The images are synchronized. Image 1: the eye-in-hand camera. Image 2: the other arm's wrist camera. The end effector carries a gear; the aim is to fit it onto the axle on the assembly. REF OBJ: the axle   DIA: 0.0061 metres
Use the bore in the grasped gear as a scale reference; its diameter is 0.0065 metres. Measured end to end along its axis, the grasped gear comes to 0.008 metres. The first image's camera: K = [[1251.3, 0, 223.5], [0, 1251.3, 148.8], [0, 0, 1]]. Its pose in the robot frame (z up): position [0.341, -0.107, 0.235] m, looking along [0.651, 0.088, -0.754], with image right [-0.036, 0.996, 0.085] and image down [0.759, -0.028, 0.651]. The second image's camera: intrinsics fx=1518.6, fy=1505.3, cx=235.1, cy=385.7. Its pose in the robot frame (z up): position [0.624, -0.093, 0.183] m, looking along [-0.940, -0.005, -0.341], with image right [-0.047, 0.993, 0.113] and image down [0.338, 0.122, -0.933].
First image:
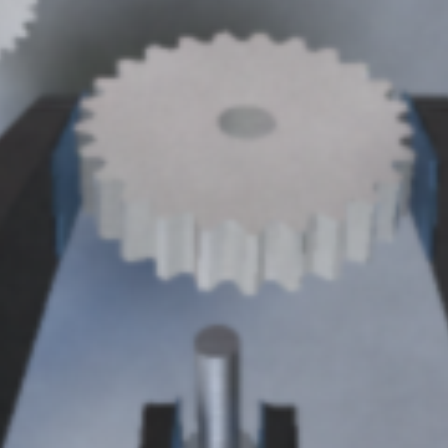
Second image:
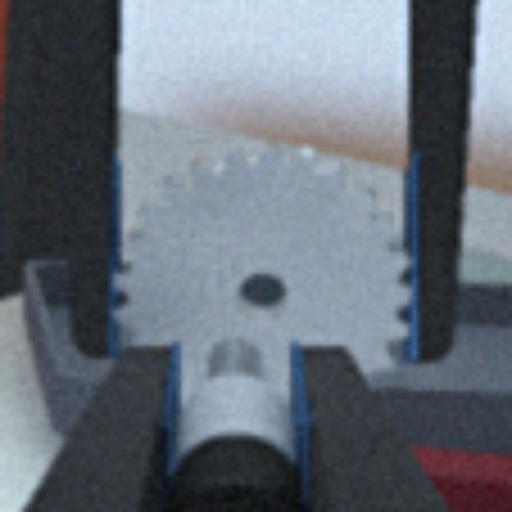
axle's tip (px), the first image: (217, 341)
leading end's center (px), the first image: (243, 179)
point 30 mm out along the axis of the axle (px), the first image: (214, 161)
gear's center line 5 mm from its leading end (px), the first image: (245, 145)
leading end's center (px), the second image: (262, 297)
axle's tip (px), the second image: (235, 362)
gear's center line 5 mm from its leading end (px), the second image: (263, 289)
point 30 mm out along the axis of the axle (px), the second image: (235, 298)
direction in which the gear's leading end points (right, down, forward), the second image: [-0.03, 0.28, -0.96]
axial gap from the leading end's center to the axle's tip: 27.8 mm
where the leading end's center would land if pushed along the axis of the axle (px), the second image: (266, 357)
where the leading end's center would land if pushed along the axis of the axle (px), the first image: (243, 345)
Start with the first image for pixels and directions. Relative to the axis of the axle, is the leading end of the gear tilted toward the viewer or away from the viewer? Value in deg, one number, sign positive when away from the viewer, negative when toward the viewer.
-0.7
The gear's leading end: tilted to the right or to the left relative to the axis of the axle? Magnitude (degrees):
2.0° left
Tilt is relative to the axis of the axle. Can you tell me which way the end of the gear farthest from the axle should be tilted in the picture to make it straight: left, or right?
Left
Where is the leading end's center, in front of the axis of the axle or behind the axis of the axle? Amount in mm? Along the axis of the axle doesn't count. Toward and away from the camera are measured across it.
0.8 mm in front
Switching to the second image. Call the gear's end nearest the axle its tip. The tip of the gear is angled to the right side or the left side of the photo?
It is angled to the left side.
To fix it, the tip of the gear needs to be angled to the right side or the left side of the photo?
It needs to be angled to the right side.
